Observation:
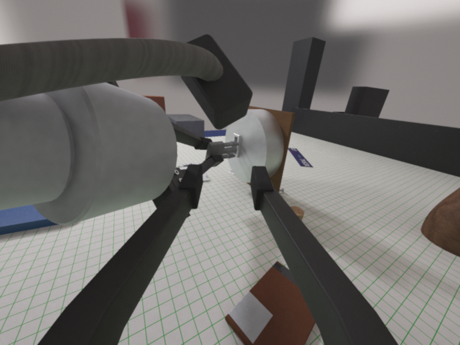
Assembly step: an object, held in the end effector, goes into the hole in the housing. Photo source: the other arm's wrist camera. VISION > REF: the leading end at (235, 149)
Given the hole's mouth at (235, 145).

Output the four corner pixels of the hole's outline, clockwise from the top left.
(234, 136), (237, 137), (236, 154), (233, 153)
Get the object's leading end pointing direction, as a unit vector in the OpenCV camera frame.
[0.82, -0.19, 0.54]
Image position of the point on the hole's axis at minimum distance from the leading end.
(234, 145)
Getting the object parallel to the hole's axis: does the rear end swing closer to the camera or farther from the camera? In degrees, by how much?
5° farther
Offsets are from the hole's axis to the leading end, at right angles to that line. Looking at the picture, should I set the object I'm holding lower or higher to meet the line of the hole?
higher
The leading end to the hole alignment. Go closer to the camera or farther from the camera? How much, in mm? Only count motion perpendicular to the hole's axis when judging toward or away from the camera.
Can't tell exactly from this view: probably between 0.0 mm and 13.0 mm farther. A closer look or another angle would help.
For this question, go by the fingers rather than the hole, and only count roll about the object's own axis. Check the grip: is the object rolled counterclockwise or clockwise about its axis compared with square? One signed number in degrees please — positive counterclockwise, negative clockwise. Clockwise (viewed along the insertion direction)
26
